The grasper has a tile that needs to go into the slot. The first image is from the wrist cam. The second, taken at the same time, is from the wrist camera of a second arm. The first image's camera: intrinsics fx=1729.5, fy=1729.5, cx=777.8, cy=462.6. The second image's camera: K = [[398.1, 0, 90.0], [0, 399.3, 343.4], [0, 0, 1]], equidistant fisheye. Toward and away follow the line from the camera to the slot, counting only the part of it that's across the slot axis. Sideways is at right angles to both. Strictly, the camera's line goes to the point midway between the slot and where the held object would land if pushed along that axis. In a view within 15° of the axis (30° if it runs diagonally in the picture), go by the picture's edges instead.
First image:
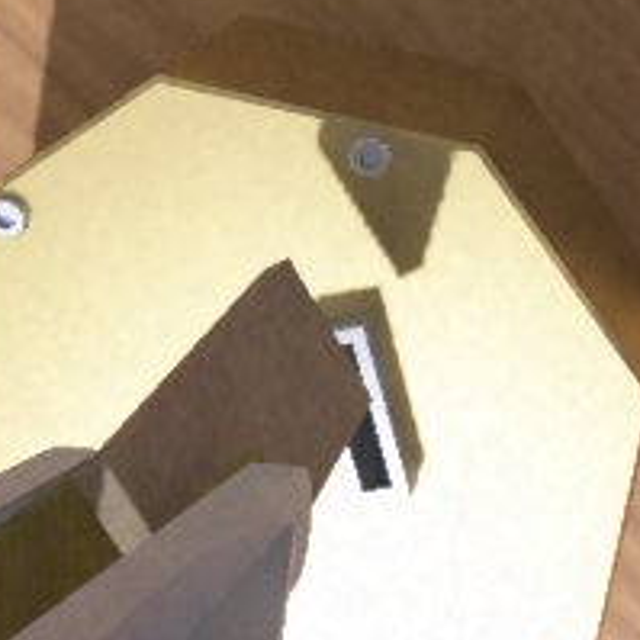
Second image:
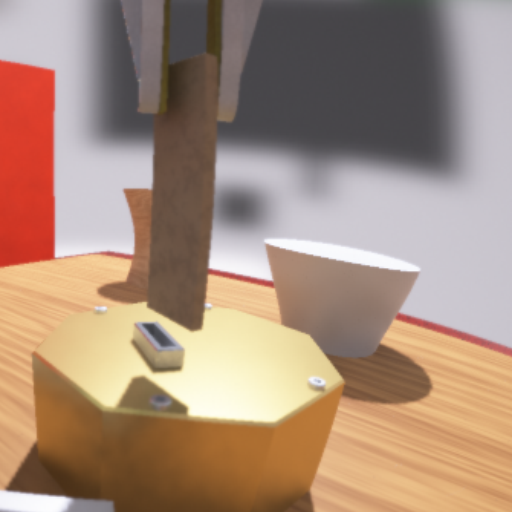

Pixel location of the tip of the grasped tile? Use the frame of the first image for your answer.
(319, 334)
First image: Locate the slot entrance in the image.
(357, 419)
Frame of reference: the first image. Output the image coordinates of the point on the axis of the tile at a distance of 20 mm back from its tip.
(281, 388)
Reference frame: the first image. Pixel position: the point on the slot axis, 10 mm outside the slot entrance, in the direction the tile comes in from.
(342, 450)
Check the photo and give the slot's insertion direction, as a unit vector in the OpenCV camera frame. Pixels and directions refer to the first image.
[-0.03, -0.42, 0.91]
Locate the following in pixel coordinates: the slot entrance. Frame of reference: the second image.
(157, 334)
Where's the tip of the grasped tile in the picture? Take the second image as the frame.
(172, 318)
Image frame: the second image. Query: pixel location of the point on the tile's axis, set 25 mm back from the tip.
(179, 224)
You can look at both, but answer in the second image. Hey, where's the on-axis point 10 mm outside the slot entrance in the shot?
(159, 303)
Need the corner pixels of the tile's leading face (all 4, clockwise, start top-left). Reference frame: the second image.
(146, 307), (157, 306), (202, 330), (191, 332)
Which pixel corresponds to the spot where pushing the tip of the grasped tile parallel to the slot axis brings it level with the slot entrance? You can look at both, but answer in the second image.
(170, 353)
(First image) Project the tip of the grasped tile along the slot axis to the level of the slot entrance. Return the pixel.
(336, 306)
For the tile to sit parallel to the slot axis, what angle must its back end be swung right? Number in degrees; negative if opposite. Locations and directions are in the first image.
1
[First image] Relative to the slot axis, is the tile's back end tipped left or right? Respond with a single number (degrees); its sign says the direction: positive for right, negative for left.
-1
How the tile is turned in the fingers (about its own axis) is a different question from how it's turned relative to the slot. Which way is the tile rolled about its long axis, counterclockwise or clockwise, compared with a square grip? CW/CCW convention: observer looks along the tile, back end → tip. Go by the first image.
counterclockwise
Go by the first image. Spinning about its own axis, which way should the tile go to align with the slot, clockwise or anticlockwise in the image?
It should go clockwise.
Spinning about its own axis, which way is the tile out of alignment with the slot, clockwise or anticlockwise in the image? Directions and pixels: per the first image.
It's out anticlockwise.
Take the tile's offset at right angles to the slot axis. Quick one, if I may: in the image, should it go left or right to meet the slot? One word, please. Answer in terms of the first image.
right
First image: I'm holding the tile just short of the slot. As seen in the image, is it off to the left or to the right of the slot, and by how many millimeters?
To the left, 9.2 mm
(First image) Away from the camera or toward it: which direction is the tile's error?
Toward the camera.
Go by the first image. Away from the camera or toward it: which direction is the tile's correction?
Away from the camera.
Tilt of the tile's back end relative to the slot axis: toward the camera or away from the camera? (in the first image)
toward
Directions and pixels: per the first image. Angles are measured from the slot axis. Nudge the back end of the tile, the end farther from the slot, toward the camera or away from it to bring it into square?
Away from it
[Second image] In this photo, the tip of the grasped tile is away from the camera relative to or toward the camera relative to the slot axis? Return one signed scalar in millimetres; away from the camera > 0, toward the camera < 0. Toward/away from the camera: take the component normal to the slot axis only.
-15.5
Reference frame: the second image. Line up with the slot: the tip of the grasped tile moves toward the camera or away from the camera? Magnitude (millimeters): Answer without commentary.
15.5 mm away
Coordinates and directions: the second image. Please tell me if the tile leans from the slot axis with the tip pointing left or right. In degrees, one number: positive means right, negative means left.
-1
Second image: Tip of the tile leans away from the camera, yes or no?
Yes
